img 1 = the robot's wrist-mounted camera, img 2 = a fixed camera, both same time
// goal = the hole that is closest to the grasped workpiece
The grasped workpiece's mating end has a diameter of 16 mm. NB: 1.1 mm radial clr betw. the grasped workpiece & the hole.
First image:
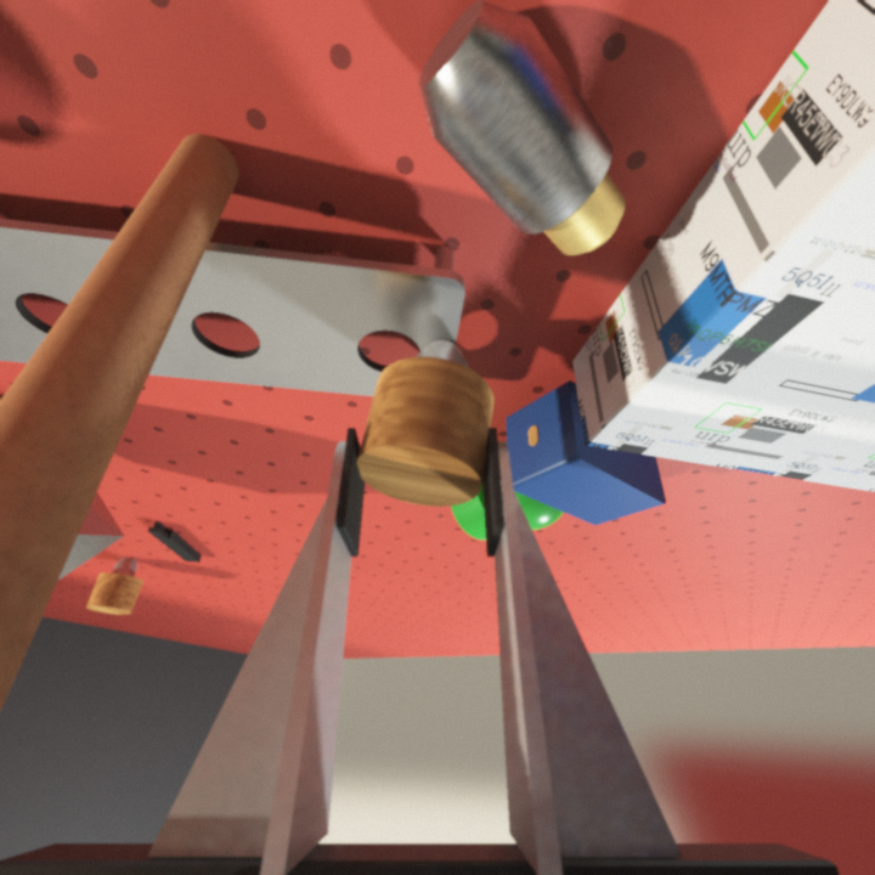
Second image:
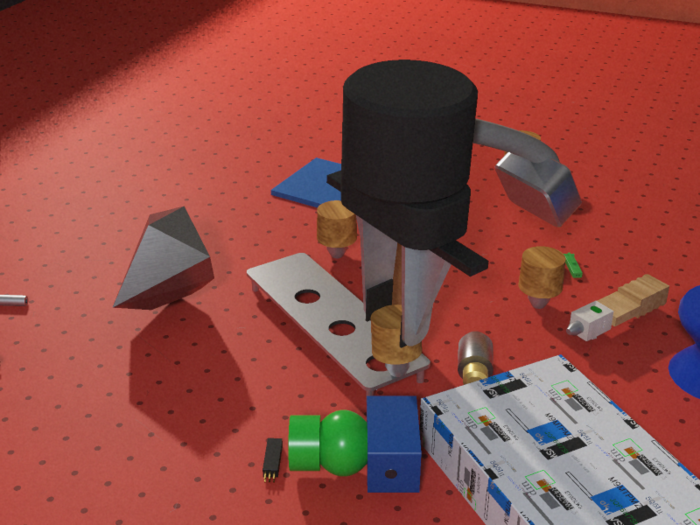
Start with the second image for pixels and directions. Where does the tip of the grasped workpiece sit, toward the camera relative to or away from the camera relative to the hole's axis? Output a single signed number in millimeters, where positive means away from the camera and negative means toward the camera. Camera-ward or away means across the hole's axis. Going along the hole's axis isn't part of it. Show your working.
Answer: The second image: leading end at (398, 372), hole at (380, 362)
The first image: leading end at (444, 352), hole at (389, 353)
Let g be the gap along the axis, d the offset away from the second image's camera, and s the offset to the right in the second image
s ≈ 11.5 mm
In the second image it looks -6.0 mm out along the axis: 0.8 g + 0.6 d - 0.01 s = -6.0
In the first image it looks -2.4 mm out along the axis: 0.75 g - 0.34 d - 0.57 s = -2.4
Solving: g = 0.7 mm, d = -10.7 mm
Final answer: -10.7
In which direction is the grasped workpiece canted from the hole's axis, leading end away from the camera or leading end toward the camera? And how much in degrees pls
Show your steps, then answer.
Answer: If it were straight, the grasped workpiece would be seen about 52° from end-on
It's seen about 58° from end-on
Its back end leans 58 - 52 = 6° away from the camera, so its leading end points toward the camera
Final answer: Toward, 6°
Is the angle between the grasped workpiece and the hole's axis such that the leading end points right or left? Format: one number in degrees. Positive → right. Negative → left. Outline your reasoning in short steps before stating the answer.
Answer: Leading end at (398, 372)
30 mm back along its center line: (395, 331)
If it were straight, that would be at (399, 333)
The difference has a component of 3.5 px left
At about 1.64 px/mm, that's 3.5 / 1.64 = 2.1 mm
Its back end leans asin(2.1 / 30) = 4° that way, so its leading end points right
Final answer: 4
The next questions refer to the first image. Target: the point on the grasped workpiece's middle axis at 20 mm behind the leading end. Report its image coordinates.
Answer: (432, 410)
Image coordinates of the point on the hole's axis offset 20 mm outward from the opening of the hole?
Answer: (381, 410)
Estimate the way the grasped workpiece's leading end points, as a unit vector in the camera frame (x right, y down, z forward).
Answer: [0.16, -0.84, 0.53]
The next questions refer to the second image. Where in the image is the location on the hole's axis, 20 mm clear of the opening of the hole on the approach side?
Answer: (380, 337)
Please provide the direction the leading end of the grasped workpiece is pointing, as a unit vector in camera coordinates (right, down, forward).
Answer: [0.07, 0.90, 0.44]
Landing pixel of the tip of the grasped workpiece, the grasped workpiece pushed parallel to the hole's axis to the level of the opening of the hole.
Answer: (398, 373)
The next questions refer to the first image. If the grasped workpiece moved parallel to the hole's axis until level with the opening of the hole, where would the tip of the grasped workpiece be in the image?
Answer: (444, 350)
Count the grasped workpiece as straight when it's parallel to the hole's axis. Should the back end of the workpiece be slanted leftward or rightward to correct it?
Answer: It should be slanted rightward.
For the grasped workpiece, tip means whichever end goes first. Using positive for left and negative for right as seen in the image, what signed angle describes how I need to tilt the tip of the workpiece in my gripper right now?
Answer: 6°
